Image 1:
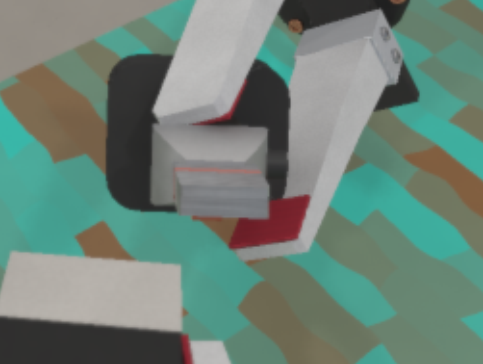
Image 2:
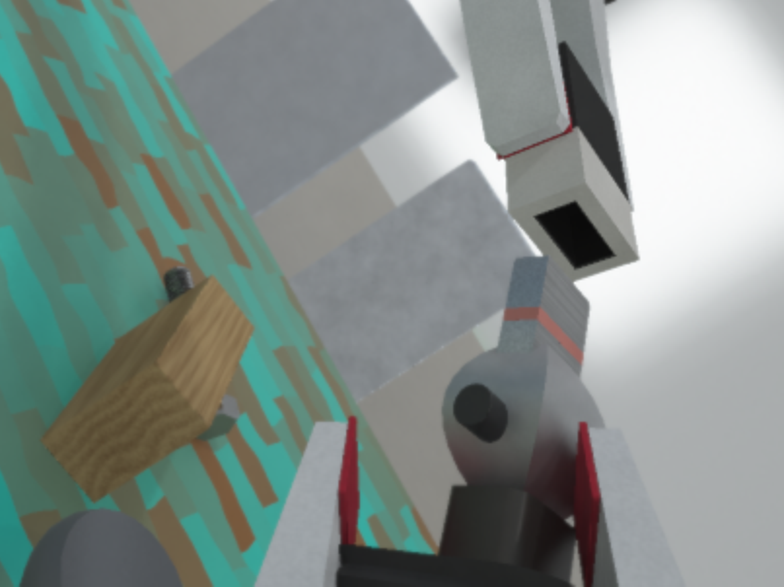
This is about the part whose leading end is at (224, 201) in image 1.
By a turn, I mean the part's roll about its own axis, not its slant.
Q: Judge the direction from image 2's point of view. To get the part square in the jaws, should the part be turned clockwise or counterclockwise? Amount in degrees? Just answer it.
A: Clockwise, 31°

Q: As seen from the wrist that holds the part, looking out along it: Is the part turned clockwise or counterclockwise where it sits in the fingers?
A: Counterclockwise
